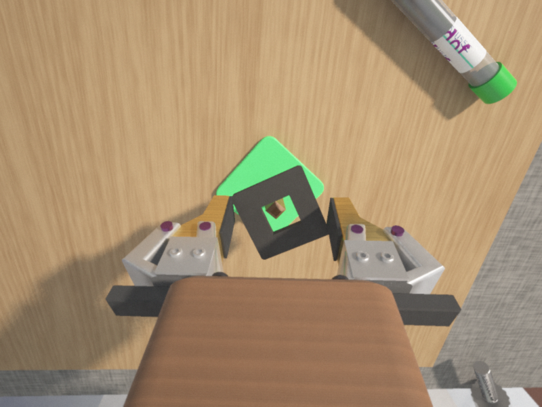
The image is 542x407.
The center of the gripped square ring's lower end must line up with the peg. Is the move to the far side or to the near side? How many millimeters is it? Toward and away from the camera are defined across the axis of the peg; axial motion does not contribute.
4 mm to the far side
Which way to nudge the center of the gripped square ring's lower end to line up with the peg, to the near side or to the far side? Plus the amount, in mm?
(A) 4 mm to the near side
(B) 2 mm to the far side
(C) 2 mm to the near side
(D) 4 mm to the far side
D
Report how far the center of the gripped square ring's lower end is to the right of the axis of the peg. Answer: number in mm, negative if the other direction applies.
+2
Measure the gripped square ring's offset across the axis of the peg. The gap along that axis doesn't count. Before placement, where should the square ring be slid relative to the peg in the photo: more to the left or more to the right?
It should be slid more to the left.
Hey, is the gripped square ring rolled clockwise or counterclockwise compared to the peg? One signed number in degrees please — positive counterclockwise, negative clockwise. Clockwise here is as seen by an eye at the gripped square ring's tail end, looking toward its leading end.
-22
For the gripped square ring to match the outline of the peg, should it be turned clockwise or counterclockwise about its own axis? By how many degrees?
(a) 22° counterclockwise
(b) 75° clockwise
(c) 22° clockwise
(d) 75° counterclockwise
a
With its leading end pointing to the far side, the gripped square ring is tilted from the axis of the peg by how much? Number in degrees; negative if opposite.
+9
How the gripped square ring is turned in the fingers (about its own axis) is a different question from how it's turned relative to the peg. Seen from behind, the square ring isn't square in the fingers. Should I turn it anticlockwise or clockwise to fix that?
clockwise
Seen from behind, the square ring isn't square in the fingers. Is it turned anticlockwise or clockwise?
anticlockwise
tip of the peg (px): (275, 211)
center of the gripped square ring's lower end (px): (281, 212)
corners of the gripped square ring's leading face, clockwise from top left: (231, 194), (300, 163), (329, 230), (263, 256)
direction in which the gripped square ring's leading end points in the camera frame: [0.04, -0.29, 0.96]
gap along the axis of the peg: 11 mm
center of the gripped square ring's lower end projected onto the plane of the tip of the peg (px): (278, 203)
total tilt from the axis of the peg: 10°
